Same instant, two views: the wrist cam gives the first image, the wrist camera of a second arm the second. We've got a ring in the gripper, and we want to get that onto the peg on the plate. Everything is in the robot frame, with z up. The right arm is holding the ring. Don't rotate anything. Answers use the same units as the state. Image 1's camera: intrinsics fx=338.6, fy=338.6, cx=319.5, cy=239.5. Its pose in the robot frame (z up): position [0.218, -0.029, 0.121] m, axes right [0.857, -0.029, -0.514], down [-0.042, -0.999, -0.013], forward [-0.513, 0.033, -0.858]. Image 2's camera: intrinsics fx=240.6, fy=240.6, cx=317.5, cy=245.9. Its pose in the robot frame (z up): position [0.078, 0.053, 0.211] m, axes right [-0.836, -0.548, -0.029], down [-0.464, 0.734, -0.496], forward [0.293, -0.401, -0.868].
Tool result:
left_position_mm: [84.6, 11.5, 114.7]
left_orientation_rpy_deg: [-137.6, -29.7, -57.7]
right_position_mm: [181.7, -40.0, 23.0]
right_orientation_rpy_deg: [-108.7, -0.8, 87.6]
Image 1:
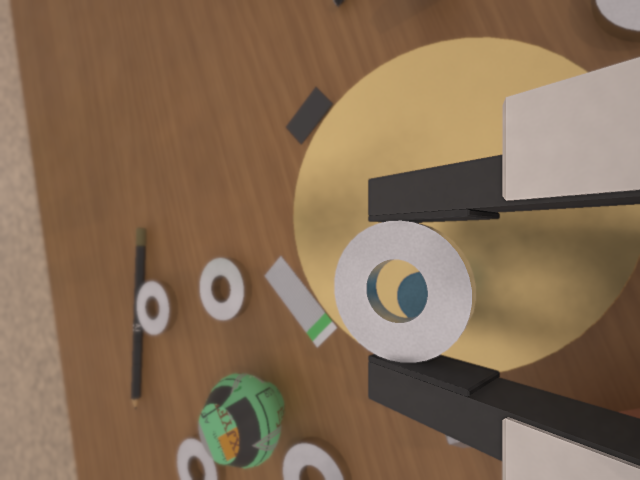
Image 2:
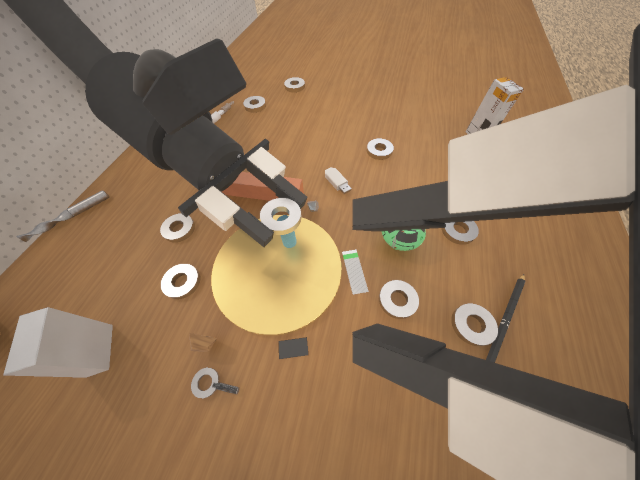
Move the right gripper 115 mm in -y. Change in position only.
[0.0, -115.0, 0.0]
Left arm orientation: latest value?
[-137.6, -29.7, -57.7]
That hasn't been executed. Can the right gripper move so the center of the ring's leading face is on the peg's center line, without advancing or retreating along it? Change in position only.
[1.9, -4.2, 0.0]
